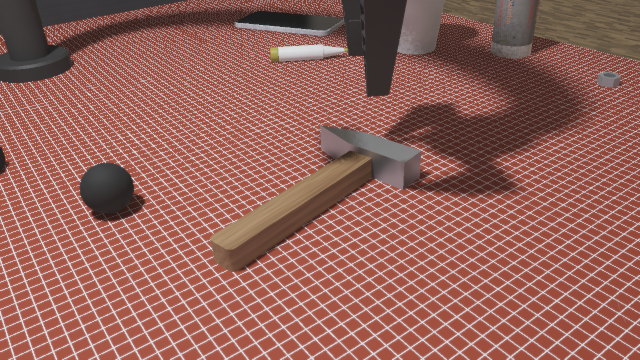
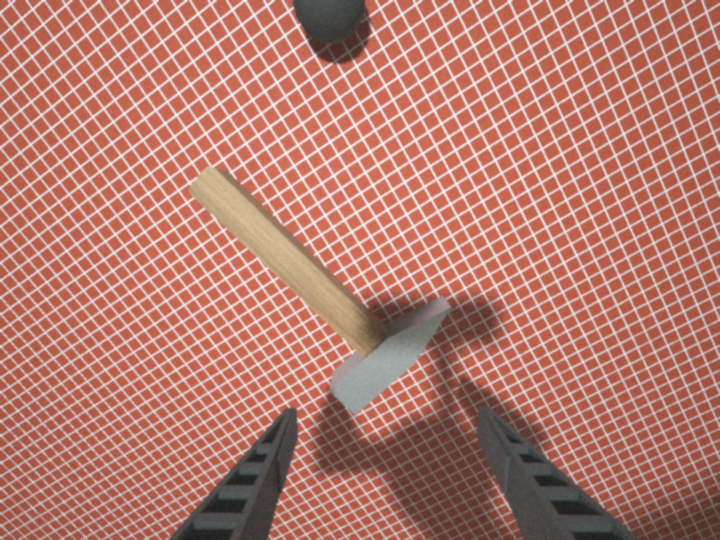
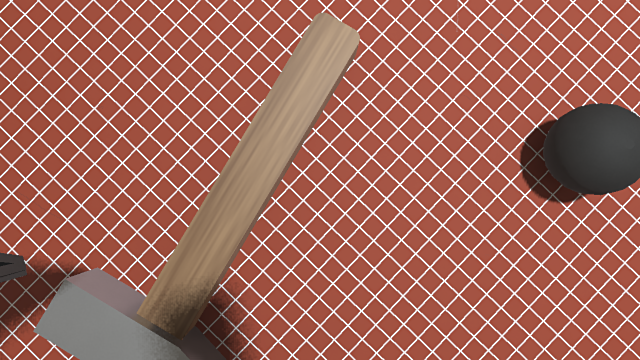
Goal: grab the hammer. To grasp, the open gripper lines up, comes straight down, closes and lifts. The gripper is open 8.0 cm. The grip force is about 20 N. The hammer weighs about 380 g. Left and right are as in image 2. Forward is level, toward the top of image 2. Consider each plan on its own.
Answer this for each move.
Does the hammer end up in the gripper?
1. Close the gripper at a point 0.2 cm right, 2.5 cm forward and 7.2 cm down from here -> No
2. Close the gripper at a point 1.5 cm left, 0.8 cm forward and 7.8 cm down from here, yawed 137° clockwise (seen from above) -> Yes
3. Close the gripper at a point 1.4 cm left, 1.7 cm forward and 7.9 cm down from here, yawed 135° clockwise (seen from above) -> Yes
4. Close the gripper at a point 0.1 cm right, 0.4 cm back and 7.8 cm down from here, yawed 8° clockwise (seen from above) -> Yes
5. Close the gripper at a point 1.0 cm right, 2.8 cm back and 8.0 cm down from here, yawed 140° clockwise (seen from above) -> No
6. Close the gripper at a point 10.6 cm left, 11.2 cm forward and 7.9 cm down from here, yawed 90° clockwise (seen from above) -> No
